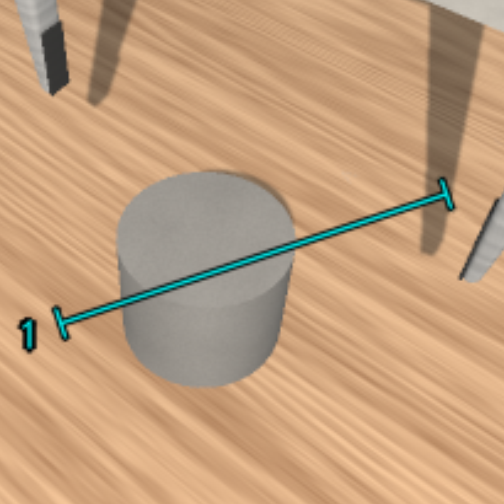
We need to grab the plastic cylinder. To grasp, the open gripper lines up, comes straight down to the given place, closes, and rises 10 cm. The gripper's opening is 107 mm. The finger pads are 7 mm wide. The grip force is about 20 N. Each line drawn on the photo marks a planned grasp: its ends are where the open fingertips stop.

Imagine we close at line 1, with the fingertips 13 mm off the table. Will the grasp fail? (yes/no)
no
